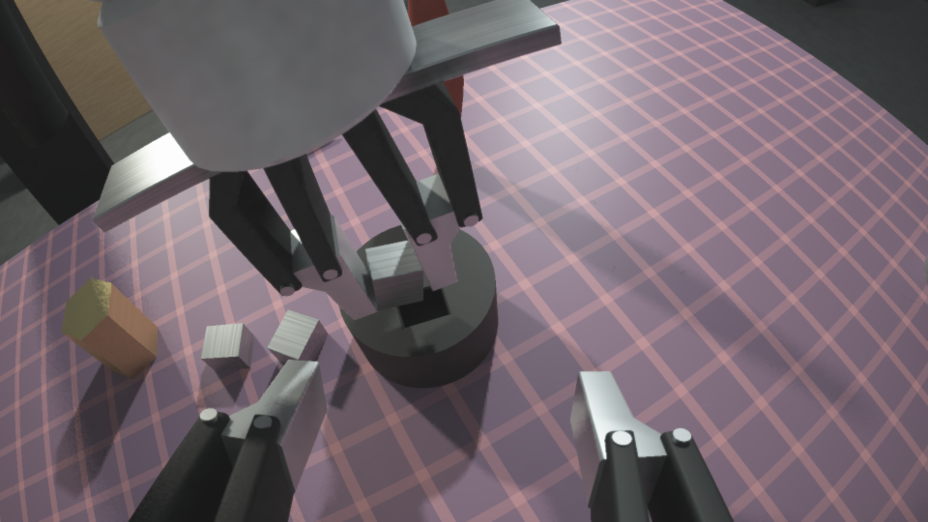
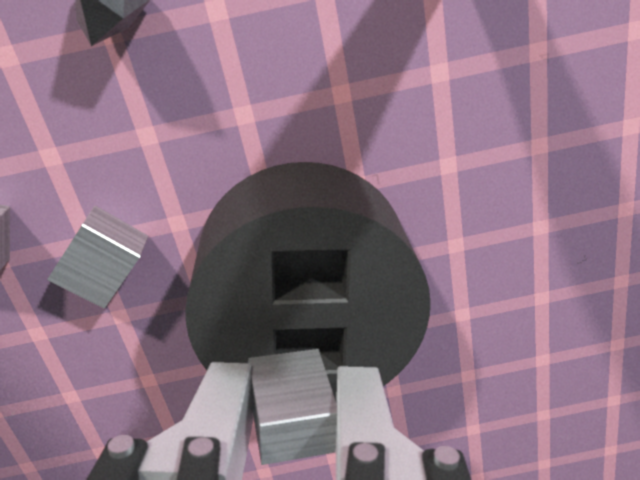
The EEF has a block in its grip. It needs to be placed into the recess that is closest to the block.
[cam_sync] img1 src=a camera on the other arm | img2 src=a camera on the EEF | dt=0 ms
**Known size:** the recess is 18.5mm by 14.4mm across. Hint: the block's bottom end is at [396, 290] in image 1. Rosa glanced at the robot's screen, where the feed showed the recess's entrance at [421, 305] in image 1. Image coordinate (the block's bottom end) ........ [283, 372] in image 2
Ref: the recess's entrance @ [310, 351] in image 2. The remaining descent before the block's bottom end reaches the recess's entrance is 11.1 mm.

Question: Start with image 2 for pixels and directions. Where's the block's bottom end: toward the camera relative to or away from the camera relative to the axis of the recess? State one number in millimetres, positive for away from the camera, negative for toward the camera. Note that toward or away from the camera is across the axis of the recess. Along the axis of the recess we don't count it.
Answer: -3
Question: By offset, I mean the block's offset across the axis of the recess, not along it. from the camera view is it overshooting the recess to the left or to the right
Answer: to the left
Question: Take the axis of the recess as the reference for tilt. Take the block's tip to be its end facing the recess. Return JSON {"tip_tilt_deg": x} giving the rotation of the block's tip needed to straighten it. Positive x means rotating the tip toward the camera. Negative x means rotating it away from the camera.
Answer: {"tip_tilt_deg": -4.6}
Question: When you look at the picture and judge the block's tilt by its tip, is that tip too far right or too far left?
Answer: The tip is too far left.
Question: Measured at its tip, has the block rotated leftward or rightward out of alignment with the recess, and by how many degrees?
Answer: Leftward, 7.9°
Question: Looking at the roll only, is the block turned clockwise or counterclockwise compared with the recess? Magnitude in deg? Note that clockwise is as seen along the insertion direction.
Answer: 0.1° clockwise
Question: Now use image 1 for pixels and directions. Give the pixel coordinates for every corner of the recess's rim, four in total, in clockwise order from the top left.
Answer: [395, 297], [439, 284], [449, 313], [403, 327]
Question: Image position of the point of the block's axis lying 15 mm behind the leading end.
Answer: [394, 269]
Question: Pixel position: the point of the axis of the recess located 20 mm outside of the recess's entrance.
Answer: [413, 277]
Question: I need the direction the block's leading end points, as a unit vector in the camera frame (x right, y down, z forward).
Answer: [-0.08, 0.56, 0.83]
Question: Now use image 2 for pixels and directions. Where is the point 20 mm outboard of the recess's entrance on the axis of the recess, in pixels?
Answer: [315, 403]
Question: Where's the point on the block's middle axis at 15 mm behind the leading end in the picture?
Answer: [294, 418]
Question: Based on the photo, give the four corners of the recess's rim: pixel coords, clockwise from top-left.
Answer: [275, 331], [344, 329], [342, 371], [276, 373]
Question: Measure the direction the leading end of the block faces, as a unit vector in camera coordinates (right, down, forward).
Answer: [-0.22, -0.51, 0.83]
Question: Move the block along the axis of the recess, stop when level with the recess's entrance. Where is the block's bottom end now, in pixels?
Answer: [282, 345]
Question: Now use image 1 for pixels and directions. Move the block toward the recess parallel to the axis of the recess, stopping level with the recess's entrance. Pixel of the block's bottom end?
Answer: [402, 305]
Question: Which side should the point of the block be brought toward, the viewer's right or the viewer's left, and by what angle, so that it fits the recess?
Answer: The viewer's right, 7.9°
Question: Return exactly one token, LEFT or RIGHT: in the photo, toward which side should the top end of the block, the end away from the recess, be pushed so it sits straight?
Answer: LEFT
